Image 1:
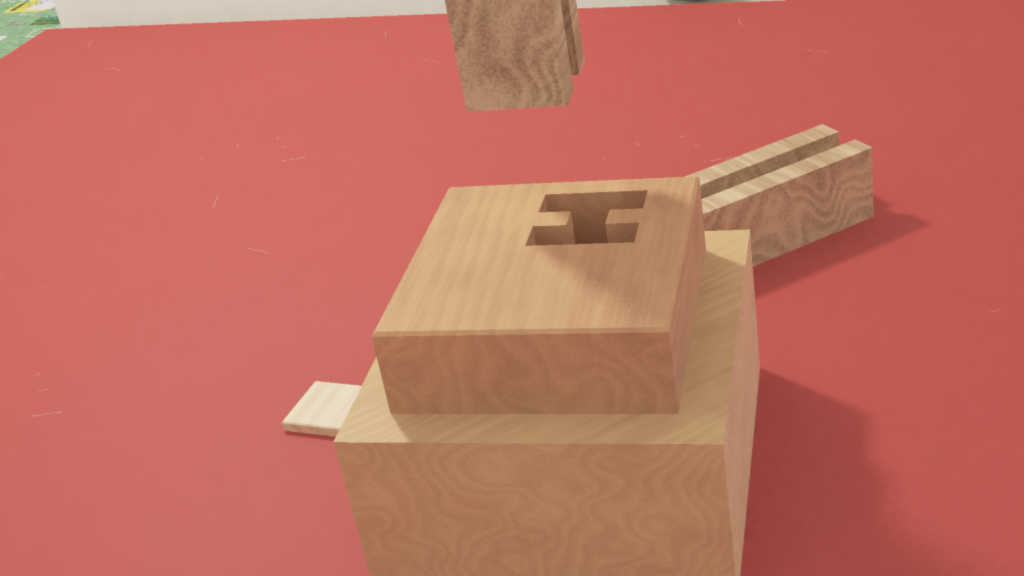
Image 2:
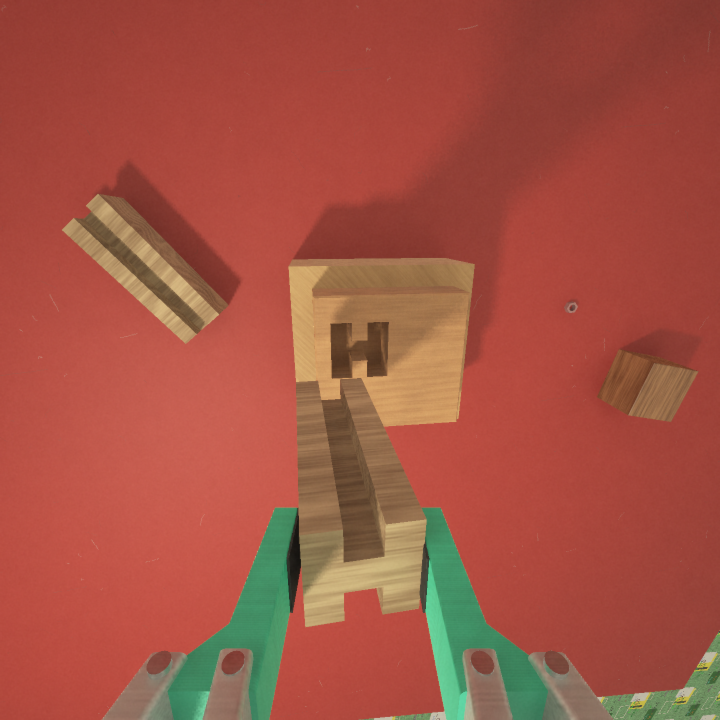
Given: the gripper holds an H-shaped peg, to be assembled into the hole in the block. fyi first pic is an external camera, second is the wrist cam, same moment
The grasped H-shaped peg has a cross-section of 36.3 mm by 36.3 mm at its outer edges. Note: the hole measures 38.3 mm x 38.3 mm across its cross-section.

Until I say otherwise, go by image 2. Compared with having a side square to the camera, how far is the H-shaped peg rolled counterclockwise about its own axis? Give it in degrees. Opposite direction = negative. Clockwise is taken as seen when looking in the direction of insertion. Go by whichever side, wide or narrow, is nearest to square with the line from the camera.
-9

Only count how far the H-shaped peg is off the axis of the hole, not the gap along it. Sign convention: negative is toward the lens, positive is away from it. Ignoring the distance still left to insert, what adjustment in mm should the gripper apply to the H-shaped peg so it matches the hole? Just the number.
-15

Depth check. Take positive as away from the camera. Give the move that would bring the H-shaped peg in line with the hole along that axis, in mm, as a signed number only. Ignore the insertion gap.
-15

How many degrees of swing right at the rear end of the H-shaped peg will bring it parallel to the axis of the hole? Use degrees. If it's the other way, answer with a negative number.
-2

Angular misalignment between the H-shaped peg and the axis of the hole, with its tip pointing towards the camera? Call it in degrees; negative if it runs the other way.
1

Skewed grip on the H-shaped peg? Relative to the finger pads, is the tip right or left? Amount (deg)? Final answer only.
left, 10 degrees

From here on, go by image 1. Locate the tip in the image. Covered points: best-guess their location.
[526, 85]

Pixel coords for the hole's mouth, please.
[587, 217]

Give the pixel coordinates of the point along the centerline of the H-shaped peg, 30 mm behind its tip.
[513, 6]

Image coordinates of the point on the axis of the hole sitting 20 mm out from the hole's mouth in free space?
[580, 166]

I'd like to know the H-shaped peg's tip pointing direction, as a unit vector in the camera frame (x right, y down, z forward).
[0.16, 0.83, 0.54]

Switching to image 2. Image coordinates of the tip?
[329, 409]

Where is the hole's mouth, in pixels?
[359, 350]

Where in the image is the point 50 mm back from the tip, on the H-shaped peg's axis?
[340, 460]

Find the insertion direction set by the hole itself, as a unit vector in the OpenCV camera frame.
[-0.13, -0.34, 0.93]

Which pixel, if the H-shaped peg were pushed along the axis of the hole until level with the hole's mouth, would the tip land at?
[326, 380]

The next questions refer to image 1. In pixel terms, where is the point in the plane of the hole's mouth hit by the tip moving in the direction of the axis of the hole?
[543, 190]

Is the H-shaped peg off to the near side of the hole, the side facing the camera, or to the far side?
far

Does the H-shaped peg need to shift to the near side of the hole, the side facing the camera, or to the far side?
near
